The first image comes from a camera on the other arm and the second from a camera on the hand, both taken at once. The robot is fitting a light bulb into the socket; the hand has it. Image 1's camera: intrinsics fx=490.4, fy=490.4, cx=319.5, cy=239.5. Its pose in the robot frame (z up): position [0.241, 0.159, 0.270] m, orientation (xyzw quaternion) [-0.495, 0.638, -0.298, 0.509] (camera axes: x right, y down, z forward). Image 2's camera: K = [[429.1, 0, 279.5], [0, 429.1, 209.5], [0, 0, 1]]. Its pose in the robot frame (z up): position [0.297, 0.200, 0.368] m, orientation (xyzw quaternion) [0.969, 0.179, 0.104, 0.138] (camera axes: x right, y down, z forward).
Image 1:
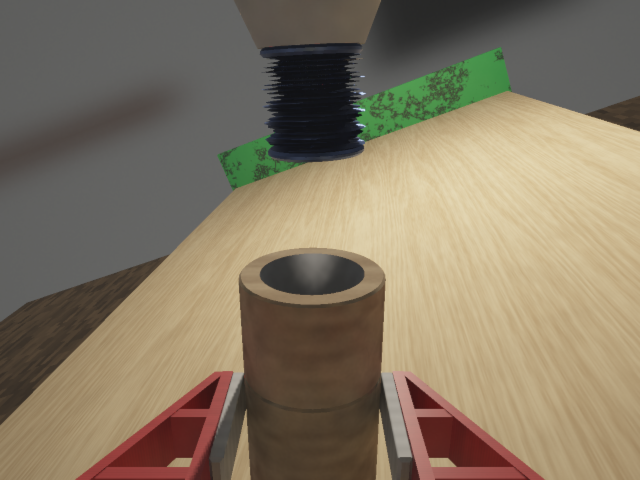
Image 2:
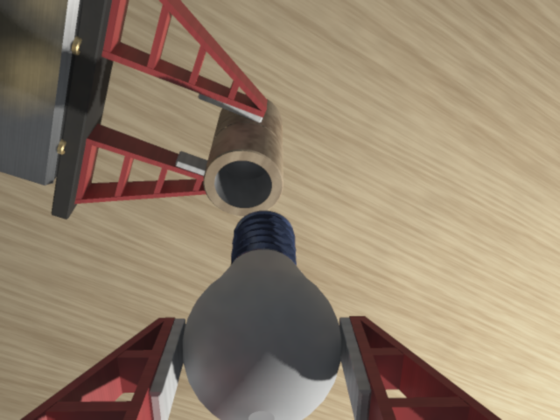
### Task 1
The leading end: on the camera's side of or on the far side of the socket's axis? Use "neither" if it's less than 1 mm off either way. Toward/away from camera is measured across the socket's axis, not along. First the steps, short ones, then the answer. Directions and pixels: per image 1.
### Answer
Image 1: leading end at (316, 153), socket at (312, 272)
Image 2: leading end at (264, 233), socket at (243, 185)
Let g be the gap along the axis, d the offset away from image 1's camera, and s the offset to the right in image 1
s ≈ 0.8 mm
In image 1 it looks 20.1 mm out along the axis: 0.92 g + 0.39 d = 20.1
In image 2 it looks 7.2 mm across the axis (right is positive): 0.97 d - 0.25 s = 7.2
Solving: g = 18.6 mm, d = 7.6 mm
Answer: Far side
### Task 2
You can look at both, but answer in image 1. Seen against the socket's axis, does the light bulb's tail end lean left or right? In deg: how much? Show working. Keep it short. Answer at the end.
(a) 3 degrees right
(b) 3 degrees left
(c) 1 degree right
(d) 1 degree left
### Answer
Leading end at (316, 153)
20 mm back along its center line: (310, 25)
If it were straight, that would be at (315, 25)
The difference has a component of 5.8 px left
At about 6.41 px/mm, that's 5.8 / 6.41 = 0.9 mm
Its tail end leans asin(0.9 / 20) = 3° that way, so its leading end points right
Answer: b
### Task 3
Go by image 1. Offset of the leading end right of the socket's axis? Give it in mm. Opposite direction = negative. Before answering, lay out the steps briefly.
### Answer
Leading end at (316, 153), socket at (312, 272)
Gap along the axis ≈ 18.6 mm
Pushed straight in, it lands at (316, 255)
Its miss has a component of 4.3 px right
Scale that way ≈ 5.72 px/mm
Offset = 4.3 / 5.72 = 0.8 mm
Answer: 0.8
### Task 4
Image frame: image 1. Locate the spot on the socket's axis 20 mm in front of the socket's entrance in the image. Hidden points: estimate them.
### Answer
(311, 152)
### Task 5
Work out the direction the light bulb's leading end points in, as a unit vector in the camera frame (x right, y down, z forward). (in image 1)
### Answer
[0.05, 0.94, 0.33]
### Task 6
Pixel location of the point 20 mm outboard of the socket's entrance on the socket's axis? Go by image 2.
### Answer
(238, 226)
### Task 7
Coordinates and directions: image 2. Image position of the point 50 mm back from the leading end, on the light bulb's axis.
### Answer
(261, 404)
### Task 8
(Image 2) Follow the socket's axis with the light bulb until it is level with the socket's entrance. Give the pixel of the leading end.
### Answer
(265, 195)
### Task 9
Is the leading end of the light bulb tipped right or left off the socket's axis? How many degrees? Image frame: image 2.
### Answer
Left, 1 degree
